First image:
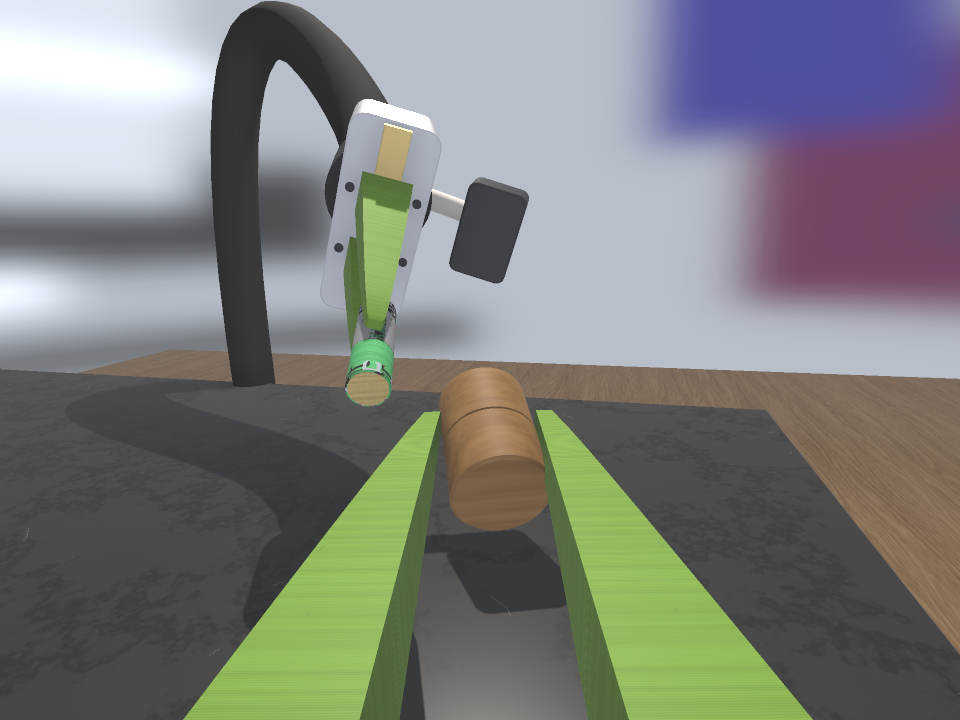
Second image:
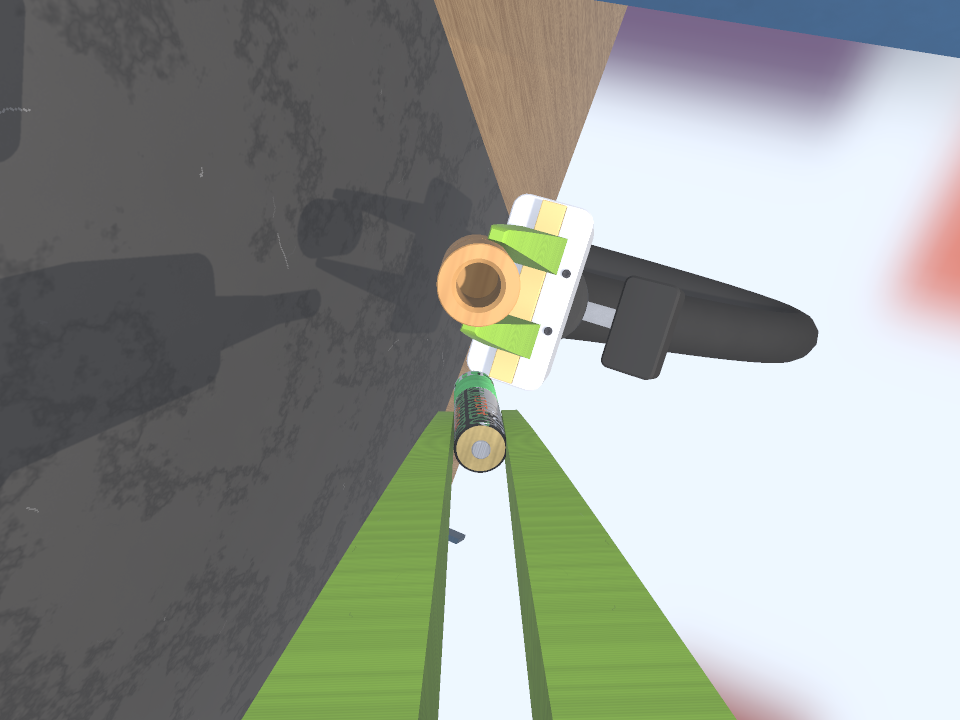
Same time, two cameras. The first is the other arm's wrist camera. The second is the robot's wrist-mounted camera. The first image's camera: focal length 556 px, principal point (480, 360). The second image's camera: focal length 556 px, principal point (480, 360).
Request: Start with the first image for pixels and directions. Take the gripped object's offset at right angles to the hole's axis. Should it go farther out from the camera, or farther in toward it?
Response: Farther out from the camera, 9.0 mm.

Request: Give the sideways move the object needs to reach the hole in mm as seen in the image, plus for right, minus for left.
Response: +35.3 mm

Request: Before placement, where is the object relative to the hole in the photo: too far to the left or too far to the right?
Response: It's too far to the left.

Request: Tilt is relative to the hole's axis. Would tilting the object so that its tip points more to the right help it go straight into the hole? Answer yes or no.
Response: yes

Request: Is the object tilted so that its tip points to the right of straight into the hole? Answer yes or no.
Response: no
